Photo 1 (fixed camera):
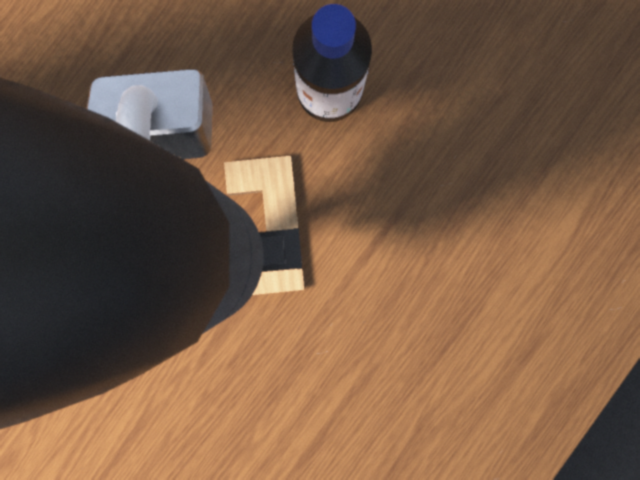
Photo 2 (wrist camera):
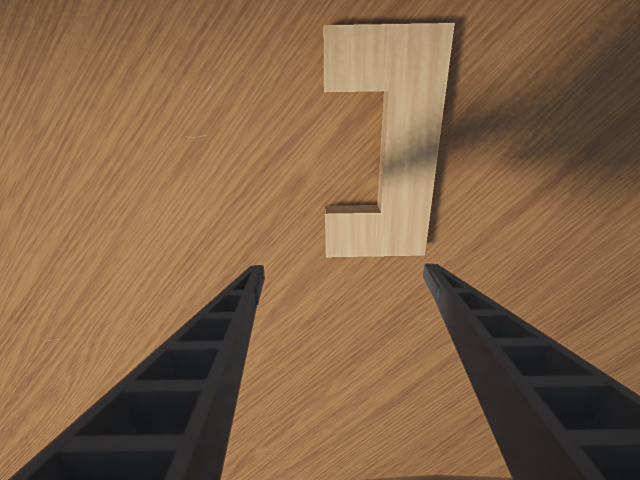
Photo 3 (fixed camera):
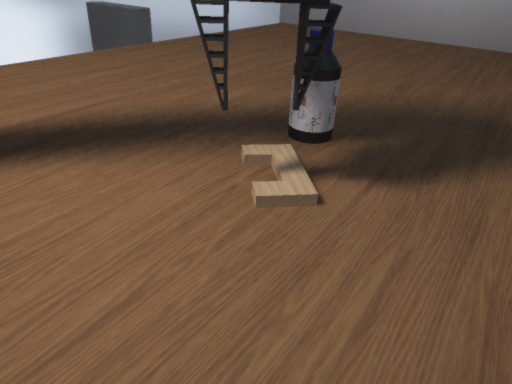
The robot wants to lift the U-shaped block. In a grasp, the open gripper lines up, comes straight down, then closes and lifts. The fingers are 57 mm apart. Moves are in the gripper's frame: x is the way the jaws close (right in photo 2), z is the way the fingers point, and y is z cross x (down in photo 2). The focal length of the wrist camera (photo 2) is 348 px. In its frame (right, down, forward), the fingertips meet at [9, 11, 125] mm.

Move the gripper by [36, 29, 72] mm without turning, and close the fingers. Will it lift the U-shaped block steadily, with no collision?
No.

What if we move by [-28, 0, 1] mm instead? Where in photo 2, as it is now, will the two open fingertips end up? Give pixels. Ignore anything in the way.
[186, 270] and [344, 269]

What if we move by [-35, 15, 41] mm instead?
[204, 255] and [322, 254]

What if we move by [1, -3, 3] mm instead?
[266, 260] and [423, 259]

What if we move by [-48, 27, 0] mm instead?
[146, 332] and [292, 330]
